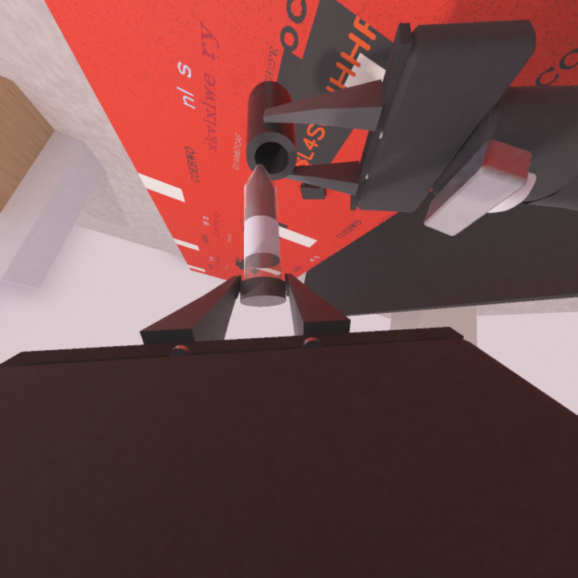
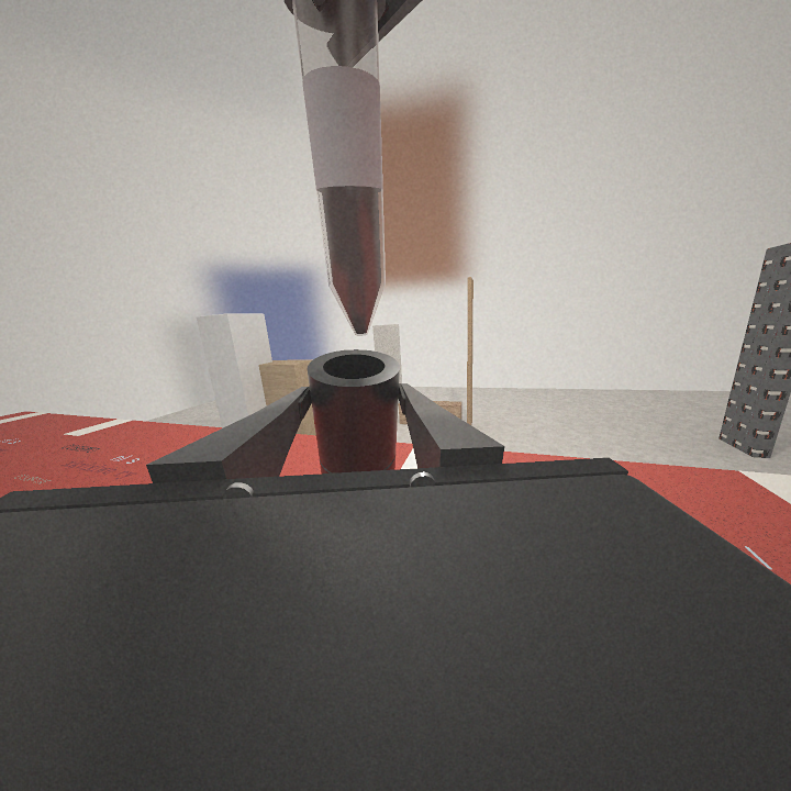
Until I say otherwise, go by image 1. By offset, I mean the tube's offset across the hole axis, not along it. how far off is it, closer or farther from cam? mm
closer, 2 mm
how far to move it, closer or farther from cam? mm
farther, 2 mm
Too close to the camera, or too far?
Too close.
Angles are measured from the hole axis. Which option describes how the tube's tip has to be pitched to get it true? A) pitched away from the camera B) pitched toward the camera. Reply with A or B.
A
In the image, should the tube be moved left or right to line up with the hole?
Right
